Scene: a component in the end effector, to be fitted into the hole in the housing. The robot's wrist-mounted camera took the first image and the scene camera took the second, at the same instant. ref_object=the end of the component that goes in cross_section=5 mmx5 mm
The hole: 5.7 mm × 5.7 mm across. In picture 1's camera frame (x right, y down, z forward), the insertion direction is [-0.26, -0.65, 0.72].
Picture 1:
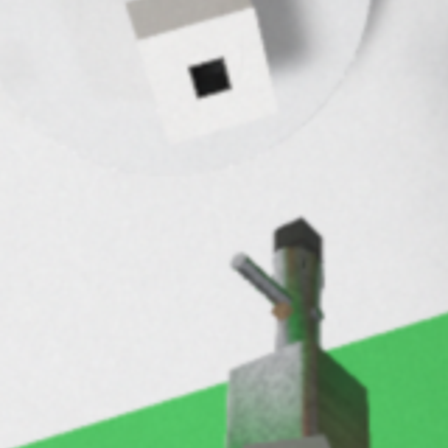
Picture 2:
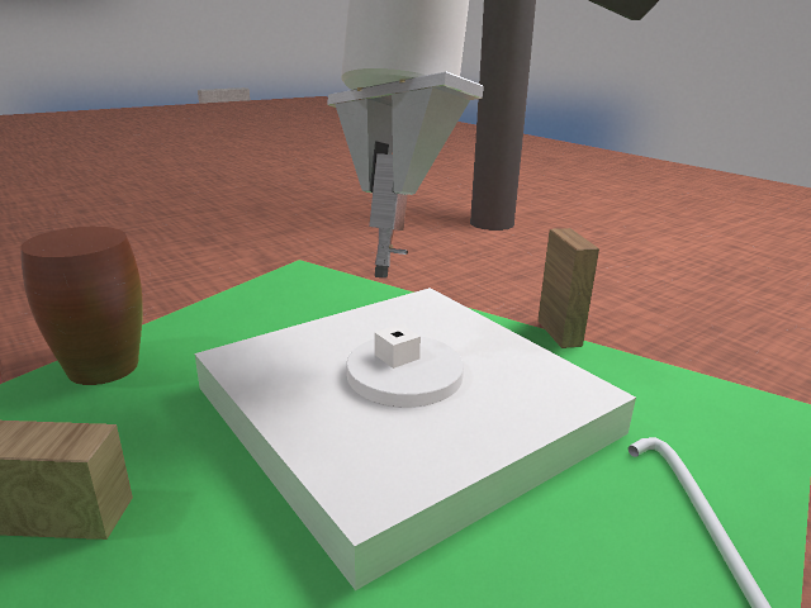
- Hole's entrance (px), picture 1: (210, 78)
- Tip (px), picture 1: (298, 230)
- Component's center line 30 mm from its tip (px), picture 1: (299, 414)
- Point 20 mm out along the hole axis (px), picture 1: (236, 144)
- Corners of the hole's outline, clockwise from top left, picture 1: (187, 66), (224, 55), (232, 89), (196, 100)
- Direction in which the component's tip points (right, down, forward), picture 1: [-0.02, -0.83, 0.56]
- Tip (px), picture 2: (380, 277)
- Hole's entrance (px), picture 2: (397, 334)
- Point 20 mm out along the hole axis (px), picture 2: (398, 299)
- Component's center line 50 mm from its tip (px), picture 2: (391, 179)
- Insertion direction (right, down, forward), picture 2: [-0.02, 0.90, 0.43]
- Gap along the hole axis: 30.2 mm
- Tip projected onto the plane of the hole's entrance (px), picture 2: (380, 329)
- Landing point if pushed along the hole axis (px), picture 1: (252, 124)
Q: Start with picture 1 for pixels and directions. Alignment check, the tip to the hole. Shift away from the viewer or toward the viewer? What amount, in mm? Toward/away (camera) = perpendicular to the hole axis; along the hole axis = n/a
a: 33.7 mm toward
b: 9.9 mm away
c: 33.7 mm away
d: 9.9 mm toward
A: d
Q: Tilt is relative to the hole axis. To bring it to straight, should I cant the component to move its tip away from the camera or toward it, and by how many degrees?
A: Tip away from the camera, 10°
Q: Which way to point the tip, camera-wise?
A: Away from the camera.
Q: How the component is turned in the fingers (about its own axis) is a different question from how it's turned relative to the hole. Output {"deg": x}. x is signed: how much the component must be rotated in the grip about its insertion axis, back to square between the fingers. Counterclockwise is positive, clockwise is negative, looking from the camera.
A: {"deg": -22}
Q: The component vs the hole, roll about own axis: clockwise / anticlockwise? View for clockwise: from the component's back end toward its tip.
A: Anticlockwise
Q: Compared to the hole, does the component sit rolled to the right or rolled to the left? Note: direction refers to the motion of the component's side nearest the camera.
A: Left
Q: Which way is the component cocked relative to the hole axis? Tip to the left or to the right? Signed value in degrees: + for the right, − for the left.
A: 17
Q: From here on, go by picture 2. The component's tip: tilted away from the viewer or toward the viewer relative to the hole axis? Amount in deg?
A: Toward, 19°
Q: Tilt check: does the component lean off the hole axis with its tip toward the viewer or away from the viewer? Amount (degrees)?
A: Toward, 19°
